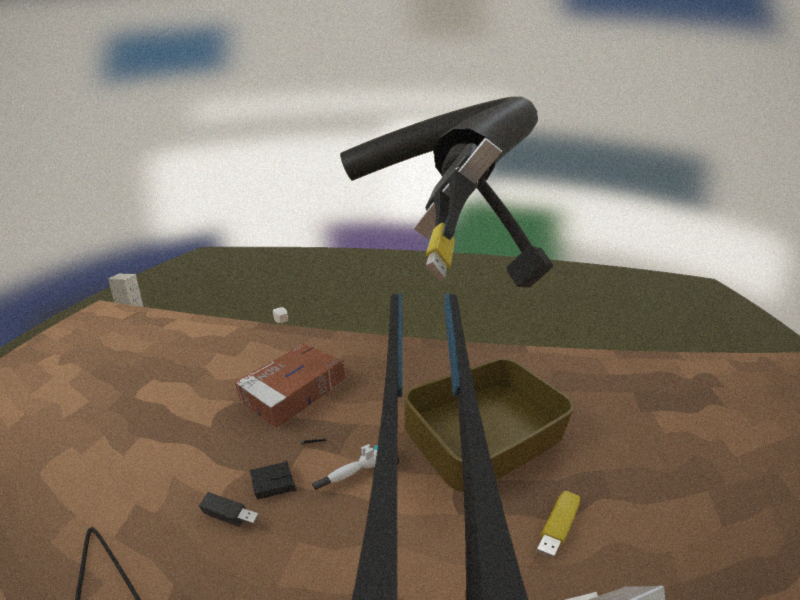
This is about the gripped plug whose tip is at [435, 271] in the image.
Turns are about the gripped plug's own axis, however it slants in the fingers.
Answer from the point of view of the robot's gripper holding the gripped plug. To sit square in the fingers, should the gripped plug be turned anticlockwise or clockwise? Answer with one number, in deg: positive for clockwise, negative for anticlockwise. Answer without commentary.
+18
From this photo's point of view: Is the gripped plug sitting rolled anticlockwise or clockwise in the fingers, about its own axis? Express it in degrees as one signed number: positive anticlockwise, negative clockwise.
-18
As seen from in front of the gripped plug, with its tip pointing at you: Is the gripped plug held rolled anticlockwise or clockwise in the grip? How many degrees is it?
18° clockwise
